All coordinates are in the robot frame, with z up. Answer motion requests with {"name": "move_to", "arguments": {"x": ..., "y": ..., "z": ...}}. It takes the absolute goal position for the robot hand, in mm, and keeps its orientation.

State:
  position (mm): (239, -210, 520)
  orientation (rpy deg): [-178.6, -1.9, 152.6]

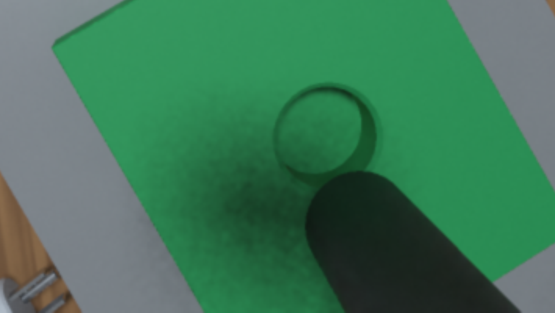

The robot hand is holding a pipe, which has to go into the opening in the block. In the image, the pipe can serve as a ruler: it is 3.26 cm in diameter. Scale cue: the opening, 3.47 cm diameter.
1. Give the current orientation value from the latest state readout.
[-178.6, -1.9, 152.6]

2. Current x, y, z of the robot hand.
(239, -210, 520)

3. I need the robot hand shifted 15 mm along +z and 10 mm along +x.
{"name": "move_to", "arguments": {"x": 249, "y": -210, "z": 535}}
